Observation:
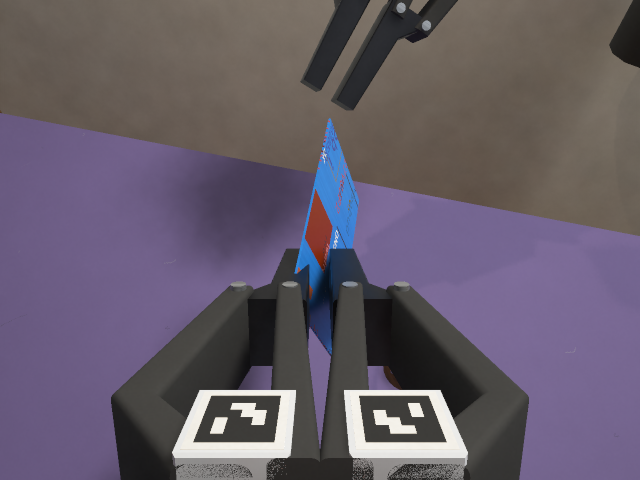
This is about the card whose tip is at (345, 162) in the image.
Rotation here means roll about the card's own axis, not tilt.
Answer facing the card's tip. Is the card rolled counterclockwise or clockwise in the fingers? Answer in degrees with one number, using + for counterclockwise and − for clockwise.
-17
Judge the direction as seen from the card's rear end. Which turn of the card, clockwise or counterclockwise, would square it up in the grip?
clockwise
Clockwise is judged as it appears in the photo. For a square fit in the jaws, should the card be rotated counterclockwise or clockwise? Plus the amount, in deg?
17° clockwise
